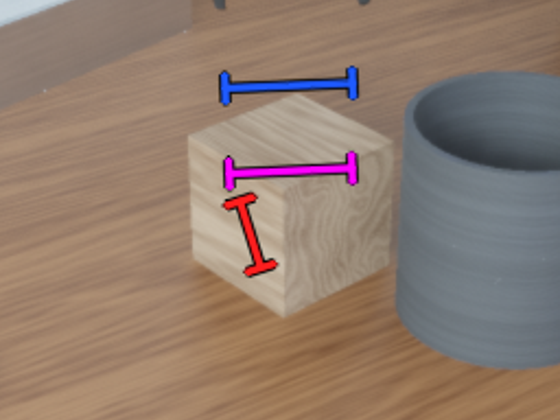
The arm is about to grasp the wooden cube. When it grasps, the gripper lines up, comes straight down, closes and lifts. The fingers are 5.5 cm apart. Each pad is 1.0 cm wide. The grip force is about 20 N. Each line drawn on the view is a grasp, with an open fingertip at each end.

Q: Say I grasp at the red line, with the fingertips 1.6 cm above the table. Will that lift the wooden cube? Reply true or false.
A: false
